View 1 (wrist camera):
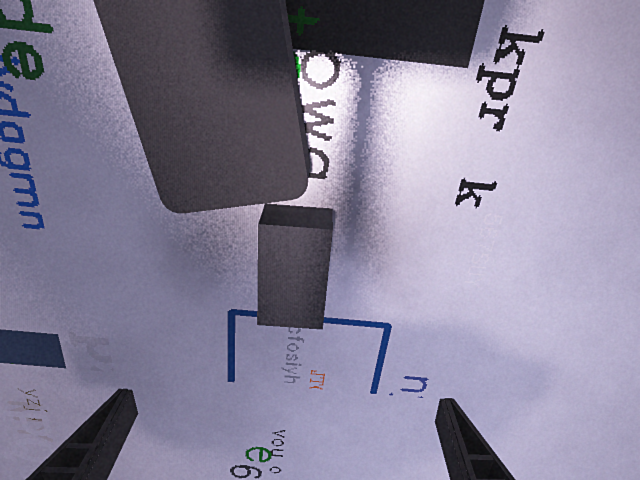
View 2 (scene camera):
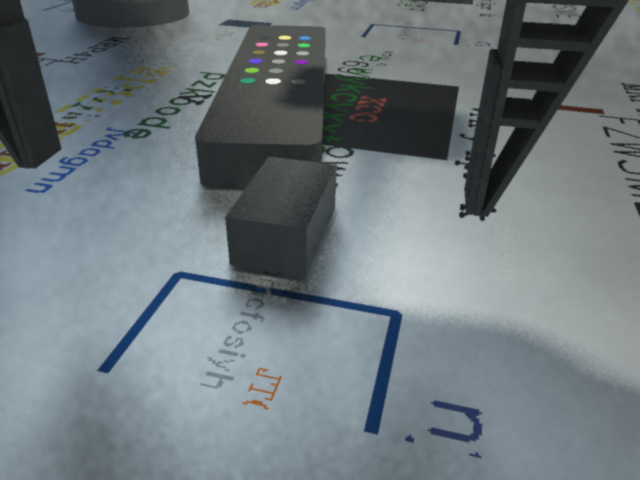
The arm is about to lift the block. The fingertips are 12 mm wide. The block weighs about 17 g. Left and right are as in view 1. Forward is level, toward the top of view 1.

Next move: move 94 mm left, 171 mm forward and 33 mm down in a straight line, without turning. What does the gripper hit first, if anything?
The remote
